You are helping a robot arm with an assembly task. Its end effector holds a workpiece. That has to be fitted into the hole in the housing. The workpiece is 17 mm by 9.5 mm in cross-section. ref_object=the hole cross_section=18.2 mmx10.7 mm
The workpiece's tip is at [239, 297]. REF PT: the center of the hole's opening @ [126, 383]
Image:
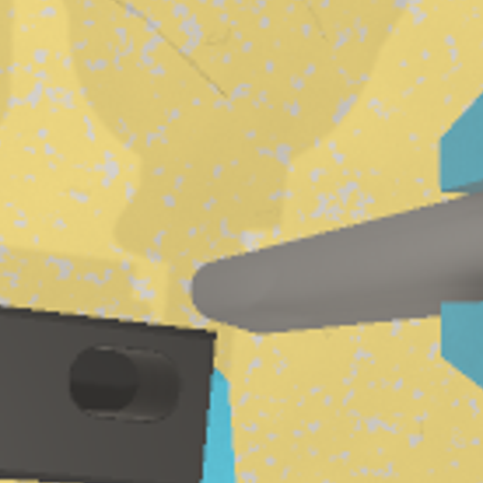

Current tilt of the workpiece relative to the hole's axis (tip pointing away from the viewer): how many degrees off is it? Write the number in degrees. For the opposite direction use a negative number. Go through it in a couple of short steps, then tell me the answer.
If it were straight, the workpiece would be seen about 22° from end-on
It's seen about 24° from end-on
Its rear end leans 24 - 22 = 2° away from the viewer, so its tip points toward the viewer
Final answer: -2
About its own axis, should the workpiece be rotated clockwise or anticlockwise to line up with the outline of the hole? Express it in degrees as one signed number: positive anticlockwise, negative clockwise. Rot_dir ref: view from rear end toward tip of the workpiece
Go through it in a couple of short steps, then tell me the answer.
Across its tip, its midline runs from [232, 326] to [246, 269]
Matched to the hole, that would run from [237, 327] to [241, 268]
So it's rolled about 10° clockwise
Final answer: 10
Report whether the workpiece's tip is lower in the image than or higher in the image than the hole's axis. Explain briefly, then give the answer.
Tip at [239, 297], hole at [126, 383]
Gap along the axis ≈ 2.2 mm
Pushed straight in, it lands at [234, 298]
Its miss has a component of 87.0 px toward the top of the picture
Scale that way ≈ 6.33 px/mm
Offset = 87.0 / 6.33 = 13.7 mm
Final answer: higher
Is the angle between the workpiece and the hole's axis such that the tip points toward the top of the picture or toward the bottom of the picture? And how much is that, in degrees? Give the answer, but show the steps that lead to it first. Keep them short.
Tip at [239, 297]
50 mm back along its center line: [402, 269]
If it were straight, that would be at [396, 286]
The difference has a component of 17.3 px toward the top of the picture
At about 8.25 px/mm, that's 17.3 / 8.25 = 2.1 mm
Its rear end leans asin(2.1 / 50) = 2° that way, so its tip points toward the bottom of the picture
Final answer: 2 degrees down
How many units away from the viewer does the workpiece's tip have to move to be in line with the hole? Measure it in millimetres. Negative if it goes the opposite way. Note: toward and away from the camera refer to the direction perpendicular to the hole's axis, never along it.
-18.0
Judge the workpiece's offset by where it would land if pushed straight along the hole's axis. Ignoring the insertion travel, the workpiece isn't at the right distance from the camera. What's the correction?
Bring it closer to the camera.
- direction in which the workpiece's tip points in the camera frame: [-0.31, 0.08, 0.95]
